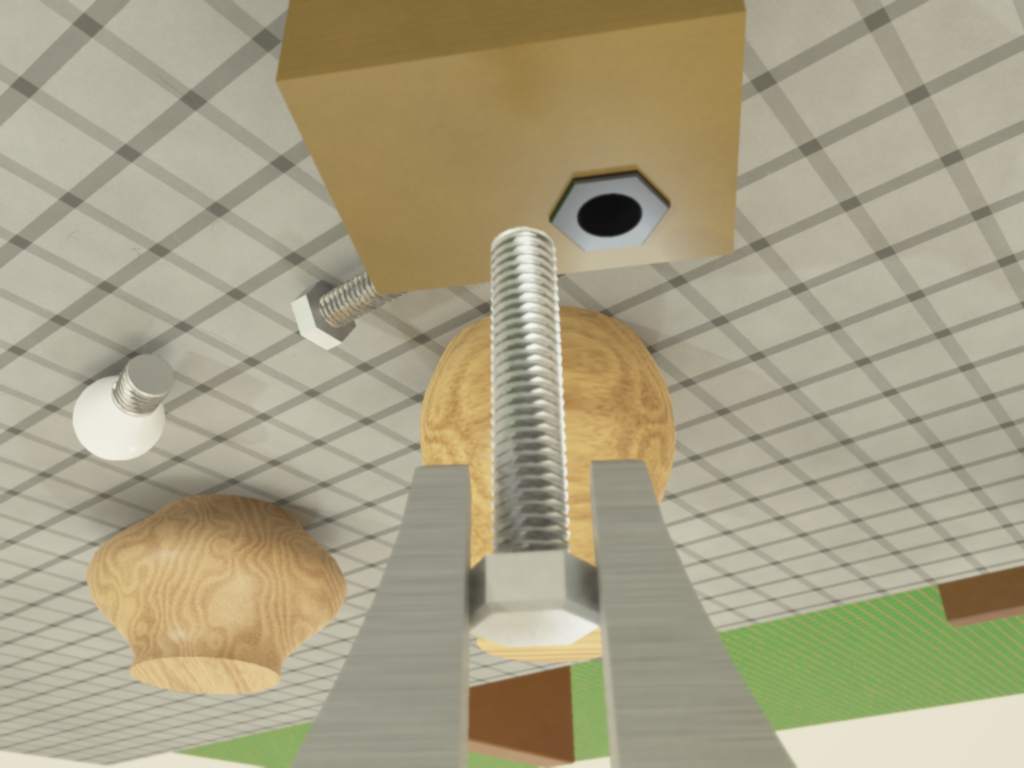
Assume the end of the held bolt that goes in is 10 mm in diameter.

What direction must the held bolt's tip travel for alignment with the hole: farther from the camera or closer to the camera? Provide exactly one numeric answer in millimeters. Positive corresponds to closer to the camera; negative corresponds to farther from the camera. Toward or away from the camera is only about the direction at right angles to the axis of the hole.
-12.5
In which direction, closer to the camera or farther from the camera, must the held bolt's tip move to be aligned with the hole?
farther
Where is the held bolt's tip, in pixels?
(523, 245)
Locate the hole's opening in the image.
(609, 216)
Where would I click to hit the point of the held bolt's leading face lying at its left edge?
(491, 248)
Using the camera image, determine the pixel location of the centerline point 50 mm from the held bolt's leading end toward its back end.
(531, 558)
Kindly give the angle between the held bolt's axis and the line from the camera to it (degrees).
50°
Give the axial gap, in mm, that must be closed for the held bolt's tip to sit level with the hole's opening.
15.8 mm
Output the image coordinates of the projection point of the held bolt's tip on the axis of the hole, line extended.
(616, 289)
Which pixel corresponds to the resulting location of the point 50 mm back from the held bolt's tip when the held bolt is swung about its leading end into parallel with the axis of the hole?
(531, 558)
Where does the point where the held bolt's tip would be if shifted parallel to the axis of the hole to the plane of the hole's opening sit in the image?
(521, 169)
